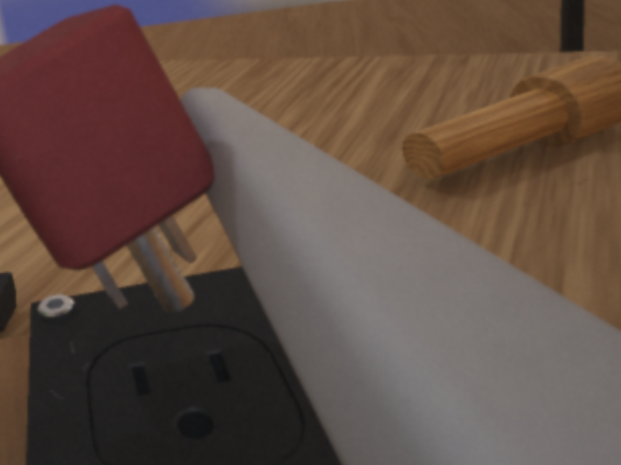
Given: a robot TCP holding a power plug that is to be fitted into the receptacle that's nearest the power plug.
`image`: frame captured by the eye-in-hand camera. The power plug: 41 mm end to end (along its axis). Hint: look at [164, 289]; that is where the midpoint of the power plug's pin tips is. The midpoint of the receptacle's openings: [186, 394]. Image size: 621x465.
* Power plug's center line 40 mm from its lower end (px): [29, 58]
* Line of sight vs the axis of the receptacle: 49°
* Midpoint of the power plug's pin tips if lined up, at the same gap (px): [169, 297]
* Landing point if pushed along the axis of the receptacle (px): [181, 385]
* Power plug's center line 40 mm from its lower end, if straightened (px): [120, 28]

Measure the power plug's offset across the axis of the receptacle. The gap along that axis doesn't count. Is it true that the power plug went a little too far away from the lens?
Yes

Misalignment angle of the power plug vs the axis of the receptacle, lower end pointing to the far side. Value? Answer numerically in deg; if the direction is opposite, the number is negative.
-4

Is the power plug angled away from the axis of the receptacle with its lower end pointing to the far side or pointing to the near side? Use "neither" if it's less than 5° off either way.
neither

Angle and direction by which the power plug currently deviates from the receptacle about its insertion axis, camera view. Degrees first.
14° counterclockwise

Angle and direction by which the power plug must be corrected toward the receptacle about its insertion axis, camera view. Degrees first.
14° clockwise

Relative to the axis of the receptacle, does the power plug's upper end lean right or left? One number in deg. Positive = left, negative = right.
19

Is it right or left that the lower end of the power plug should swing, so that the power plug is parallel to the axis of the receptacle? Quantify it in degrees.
Left, 19°
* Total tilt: 19°
